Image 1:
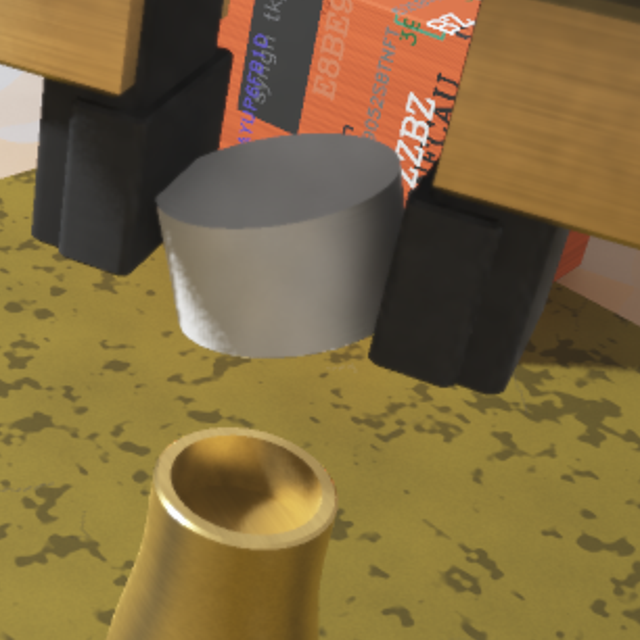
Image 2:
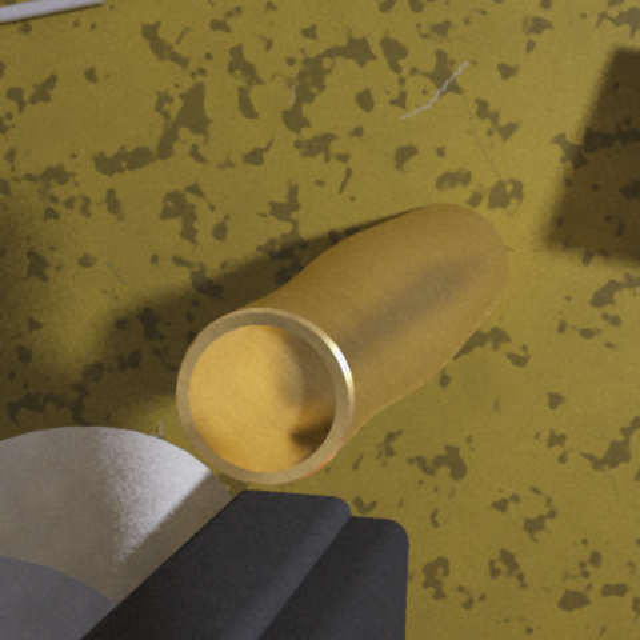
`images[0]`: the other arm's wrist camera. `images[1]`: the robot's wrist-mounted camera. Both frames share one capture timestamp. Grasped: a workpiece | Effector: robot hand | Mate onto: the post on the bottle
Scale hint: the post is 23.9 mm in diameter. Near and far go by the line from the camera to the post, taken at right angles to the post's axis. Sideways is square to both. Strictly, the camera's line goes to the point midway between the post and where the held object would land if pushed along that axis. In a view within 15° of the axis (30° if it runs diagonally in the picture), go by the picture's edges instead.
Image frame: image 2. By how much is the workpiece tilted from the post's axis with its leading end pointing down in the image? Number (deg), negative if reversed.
-11
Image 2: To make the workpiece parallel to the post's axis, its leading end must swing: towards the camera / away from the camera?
Towards
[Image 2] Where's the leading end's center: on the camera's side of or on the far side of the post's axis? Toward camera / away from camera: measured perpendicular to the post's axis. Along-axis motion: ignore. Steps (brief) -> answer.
Image 2: leading end at (68, 579), post at (262, 398)
Image 1: leading end at (293, 302), post at (245, 482)
Let g be the gap along the axis, d the offset away from image 2's camera, and s the offset downward in image 2
s ≈ 2.9 mm
In image 2 it looks 18.7 mm out along the axis: 0.64 g + 0.77 d - 0.02 s = 18.7
In image 1 it looks 1.3 mm across the axis (right is positive): 0.9 d - 0.44 s = 1.3
Solving: g = 25.9 mm, d = 2.9 mm
=> Far side
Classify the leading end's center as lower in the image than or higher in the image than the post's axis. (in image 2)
Lower
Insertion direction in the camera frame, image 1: [-0.06, 0.83, 0.56]
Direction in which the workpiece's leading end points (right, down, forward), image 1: [0.21, 0.88, 0.43]
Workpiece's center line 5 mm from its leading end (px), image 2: (29, 625)
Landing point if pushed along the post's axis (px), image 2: (259, 428)
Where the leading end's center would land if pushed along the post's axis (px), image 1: (259, 466)
